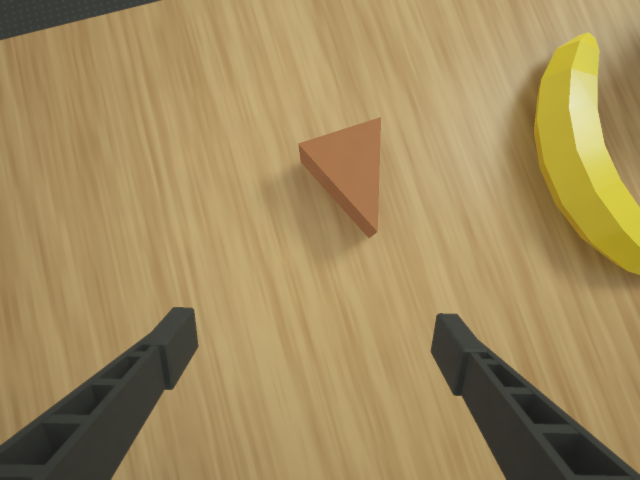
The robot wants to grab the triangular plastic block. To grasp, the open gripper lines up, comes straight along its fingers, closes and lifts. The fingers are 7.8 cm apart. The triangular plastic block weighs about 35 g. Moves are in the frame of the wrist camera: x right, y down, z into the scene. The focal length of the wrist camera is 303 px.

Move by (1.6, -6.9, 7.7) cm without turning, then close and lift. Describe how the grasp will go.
It's held firmly, and lifts cleanly.

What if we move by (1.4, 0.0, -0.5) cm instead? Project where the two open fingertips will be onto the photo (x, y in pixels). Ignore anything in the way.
(234, 332) and (481, 337)

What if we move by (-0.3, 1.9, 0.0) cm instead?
(186, 385) and (422, 390)
